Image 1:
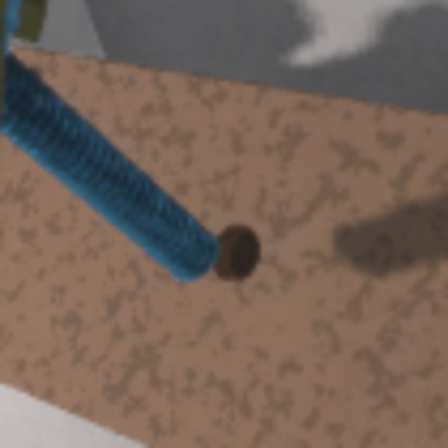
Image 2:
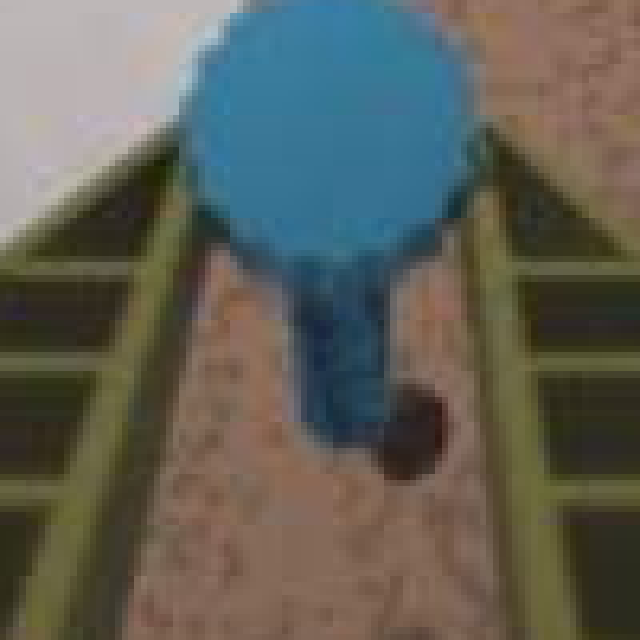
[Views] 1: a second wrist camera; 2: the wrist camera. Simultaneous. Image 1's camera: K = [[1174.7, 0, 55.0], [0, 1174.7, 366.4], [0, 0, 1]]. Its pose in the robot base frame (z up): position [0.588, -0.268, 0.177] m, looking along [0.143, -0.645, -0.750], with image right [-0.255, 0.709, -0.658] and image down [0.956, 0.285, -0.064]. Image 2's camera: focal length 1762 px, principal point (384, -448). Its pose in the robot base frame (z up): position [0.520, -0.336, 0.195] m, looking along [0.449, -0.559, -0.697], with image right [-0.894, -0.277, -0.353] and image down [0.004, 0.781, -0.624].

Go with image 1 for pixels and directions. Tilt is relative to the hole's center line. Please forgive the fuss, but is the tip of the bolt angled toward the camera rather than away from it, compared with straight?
Yes
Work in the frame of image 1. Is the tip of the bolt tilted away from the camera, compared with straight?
No
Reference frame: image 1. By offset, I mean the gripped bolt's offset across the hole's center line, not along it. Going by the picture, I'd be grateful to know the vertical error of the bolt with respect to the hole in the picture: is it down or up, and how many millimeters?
Down, 2 mm
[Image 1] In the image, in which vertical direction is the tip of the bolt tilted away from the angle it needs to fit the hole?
Down
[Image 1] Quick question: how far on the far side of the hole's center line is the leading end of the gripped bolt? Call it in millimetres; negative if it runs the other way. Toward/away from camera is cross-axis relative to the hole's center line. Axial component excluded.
-1
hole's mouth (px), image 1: (235, 253)
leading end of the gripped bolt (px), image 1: (196, 257)
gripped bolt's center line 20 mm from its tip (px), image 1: (109, 182)
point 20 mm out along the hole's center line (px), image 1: (152, 232)
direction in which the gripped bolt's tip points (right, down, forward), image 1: [0.63, 0.41, 0.66]
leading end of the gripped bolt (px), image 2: (343, 404)
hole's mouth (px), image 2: (405, 431)
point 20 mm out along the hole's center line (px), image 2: (322, 364)
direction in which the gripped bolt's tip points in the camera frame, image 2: [0.00, 0.69, 0.72]
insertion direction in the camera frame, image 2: [0.35, 0.62, 0.70]
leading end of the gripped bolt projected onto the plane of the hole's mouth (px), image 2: (384, 436)
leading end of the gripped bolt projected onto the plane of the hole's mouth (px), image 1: (236, 267)
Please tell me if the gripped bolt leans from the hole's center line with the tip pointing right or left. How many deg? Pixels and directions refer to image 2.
21 deg left
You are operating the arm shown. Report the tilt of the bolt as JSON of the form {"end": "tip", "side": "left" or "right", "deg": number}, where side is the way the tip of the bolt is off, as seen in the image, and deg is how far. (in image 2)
{"end": "tip", "side": "left", "deg": 21}
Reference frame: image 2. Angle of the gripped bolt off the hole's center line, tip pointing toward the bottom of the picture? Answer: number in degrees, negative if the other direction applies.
2
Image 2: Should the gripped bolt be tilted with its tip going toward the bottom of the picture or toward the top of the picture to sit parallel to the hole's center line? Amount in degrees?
2 deg up
